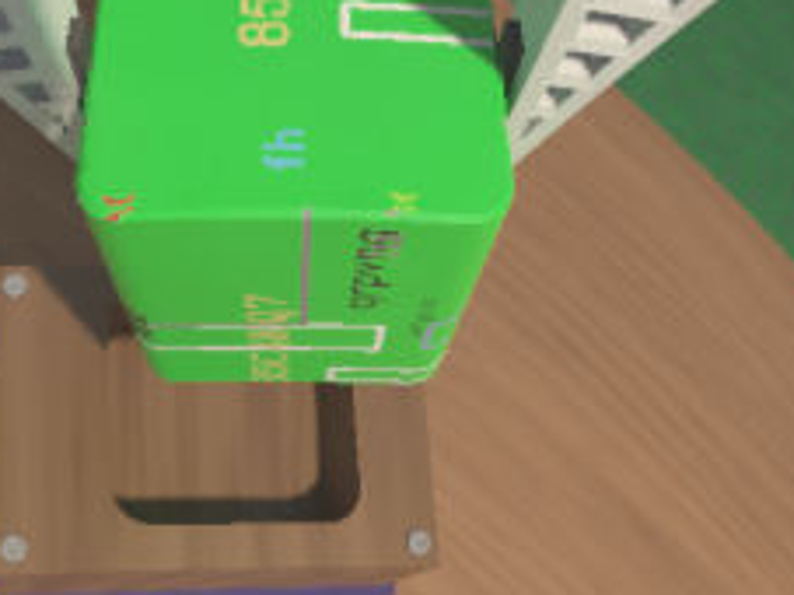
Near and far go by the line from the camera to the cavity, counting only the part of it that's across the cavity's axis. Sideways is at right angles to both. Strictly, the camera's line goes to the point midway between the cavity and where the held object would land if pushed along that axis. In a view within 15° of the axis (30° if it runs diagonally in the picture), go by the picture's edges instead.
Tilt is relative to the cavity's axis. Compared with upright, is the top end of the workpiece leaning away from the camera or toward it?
toward
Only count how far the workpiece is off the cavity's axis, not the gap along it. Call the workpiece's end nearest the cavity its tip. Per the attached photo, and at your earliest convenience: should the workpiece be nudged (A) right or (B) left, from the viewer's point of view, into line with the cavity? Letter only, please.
A
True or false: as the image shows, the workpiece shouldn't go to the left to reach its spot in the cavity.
True
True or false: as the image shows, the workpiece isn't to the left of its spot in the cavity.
False
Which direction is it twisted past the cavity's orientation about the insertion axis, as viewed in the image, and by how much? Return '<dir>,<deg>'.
clockwise,4
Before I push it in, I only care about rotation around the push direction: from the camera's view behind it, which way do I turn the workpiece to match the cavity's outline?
Counterclockwise
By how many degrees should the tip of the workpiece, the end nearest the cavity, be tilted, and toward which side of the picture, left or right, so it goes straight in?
13° to the left
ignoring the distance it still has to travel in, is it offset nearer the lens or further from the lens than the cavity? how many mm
further from the lens, 9.8 mm
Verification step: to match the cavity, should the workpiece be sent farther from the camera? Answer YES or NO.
NO
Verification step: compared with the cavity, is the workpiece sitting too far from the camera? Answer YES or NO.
YES
